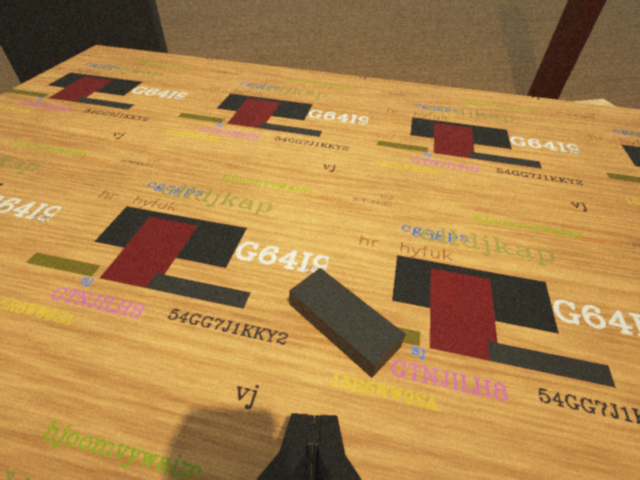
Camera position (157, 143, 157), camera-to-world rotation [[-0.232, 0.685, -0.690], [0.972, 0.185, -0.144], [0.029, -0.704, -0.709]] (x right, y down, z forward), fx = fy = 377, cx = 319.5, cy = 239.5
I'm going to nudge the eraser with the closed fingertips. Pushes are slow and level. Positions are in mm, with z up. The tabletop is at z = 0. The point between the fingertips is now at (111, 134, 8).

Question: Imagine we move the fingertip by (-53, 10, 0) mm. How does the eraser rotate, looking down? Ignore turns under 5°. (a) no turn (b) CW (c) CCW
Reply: c

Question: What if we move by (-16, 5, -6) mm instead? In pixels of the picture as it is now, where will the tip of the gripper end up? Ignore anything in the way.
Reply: (335, 401)

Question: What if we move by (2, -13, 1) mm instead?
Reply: (276, 430)
